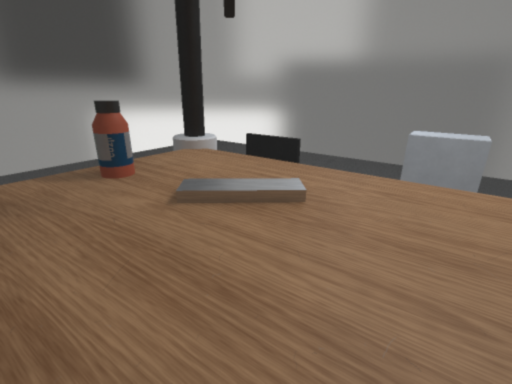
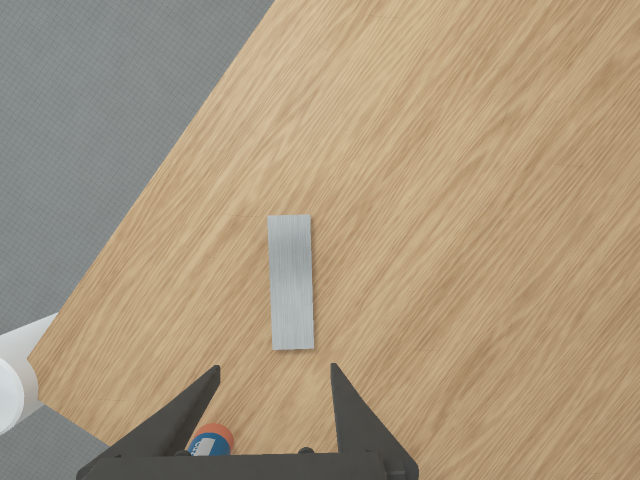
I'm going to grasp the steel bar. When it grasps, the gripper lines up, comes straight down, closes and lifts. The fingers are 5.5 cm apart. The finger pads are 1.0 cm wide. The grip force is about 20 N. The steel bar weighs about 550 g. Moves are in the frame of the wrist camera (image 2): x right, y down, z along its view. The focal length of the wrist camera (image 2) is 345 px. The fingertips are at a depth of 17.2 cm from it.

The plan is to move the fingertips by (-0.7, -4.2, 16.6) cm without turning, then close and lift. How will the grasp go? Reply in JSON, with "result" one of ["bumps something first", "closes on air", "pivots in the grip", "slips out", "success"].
{"result": "success"}

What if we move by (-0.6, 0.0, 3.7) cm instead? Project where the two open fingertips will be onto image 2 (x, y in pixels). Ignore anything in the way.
(227, 349) and (318, 348)

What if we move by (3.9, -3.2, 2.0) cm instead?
(301, 303) and (399, 301)

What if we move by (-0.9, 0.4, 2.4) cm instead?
(216, 364) and (313, 362)
